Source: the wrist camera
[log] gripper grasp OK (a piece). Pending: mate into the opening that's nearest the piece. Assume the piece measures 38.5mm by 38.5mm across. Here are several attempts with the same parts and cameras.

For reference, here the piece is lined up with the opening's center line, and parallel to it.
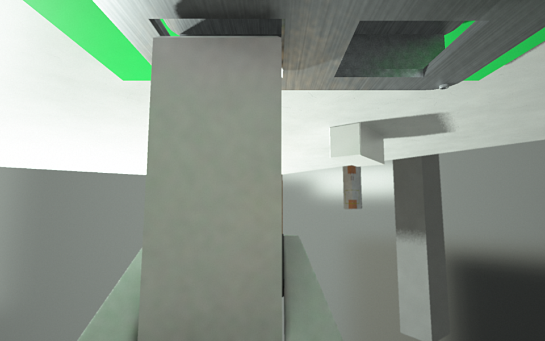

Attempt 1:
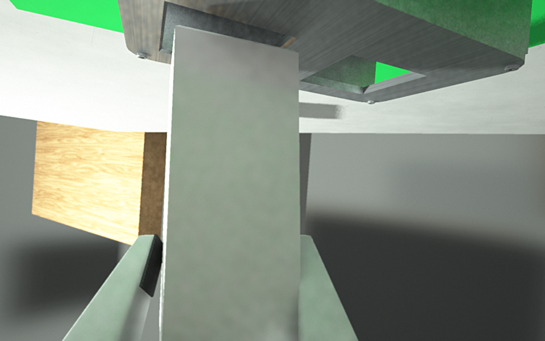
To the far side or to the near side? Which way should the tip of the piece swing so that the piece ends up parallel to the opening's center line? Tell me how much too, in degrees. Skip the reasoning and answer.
8° to the near side

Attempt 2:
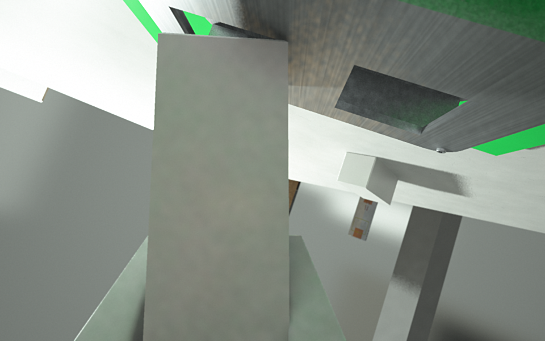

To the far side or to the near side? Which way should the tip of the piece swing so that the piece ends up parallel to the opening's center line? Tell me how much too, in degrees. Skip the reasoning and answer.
6° to the near side

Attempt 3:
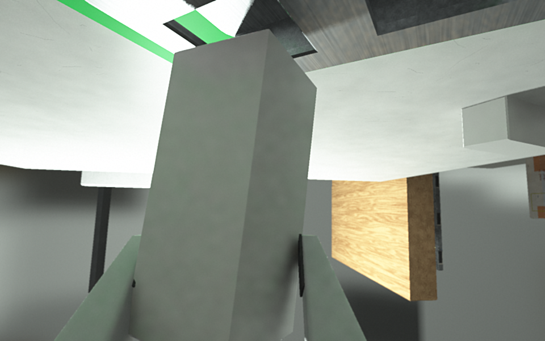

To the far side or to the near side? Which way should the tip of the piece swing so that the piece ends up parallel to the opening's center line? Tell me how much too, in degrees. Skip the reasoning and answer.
1° to the near side

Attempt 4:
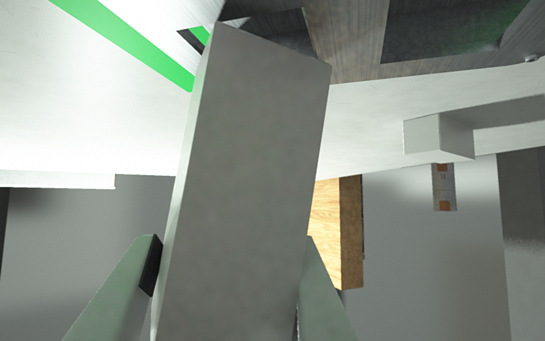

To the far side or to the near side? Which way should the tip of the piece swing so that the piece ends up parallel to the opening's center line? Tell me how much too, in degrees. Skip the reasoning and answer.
2° to the far side

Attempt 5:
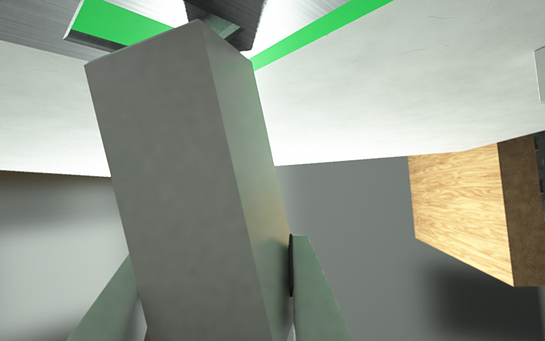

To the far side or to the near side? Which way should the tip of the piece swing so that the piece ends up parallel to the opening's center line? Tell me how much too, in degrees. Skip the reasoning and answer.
3° to the far side

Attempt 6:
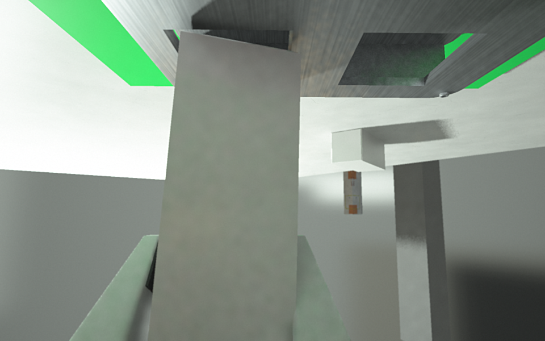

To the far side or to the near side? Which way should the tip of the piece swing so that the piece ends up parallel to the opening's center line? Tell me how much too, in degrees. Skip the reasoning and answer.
3° to the near side
